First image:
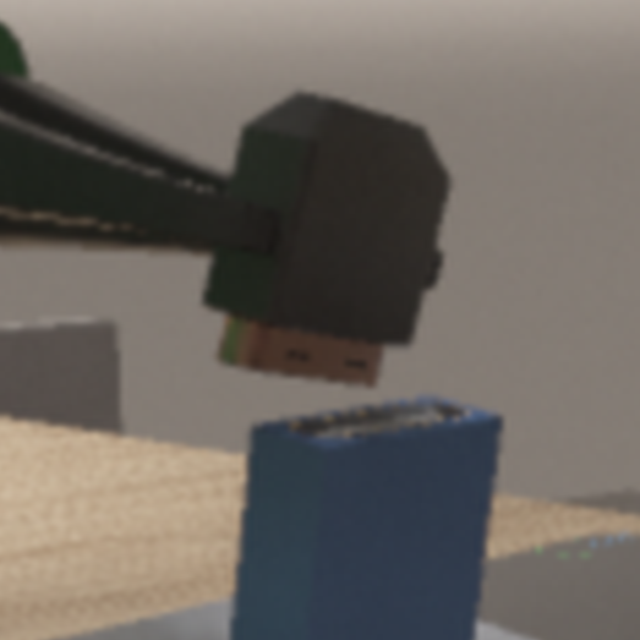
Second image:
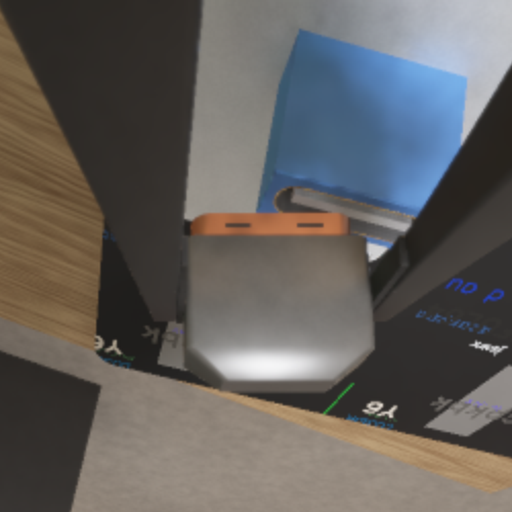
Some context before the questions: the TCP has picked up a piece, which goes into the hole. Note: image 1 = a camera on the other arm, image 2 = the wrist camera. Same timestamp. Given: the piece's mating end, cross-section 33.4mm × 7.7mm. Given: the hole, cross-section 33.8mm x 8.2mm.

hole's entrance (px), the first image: (381, 419)
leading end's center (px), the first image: (298, 374)
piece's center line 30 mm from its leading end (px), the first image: (351, 153)
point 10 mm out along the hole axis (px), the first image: (389, 349)
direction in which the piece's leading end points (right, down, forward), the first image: [-0.23, 0.97, 0.12]
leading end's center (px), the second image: (269, 224)
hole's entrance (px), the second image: (350, 216)
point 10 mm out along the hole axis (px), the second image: (344, 256)
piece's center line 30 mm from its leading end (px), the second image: (275, 358)
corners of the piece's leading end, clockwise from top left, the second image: (193, 212), (354, 212), (341, 235), (190, 235)
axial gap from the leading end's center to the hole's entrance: 7.8 mm
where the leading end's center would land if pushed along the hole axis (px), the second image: (275, 192)
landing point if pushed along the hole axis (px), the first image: (292, 431)
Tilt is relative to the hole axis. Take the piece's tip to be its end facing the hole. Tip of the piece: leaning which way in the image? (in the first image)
Left
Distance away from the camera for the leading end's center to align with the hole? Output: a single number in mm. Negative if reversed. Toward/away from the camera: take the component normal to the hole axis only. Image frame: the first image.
12.9
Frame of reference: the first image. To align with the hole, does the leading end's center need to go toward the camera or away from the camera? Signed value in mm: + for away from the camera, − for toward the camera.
12.9
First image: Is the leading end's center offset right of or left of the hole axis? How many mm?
left, 11.9 mm
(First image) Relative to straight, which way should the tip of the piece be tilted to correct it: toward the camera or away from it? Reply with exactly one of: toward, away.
away
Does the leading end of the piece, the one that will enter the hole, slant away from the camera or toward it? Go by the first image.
toward
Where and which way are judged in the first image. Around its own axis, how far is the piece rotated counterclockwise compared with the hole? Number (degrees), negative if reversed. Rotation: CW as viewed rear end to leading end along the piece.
7
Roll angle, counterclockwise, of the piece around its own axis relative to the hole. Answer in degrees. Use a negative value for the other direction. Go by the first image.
7
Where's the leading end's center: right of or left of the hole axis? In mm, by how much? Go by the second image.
left, 16.5 mm
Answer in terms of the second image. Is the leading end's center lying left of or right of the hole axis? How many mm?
left, 16.5 mm
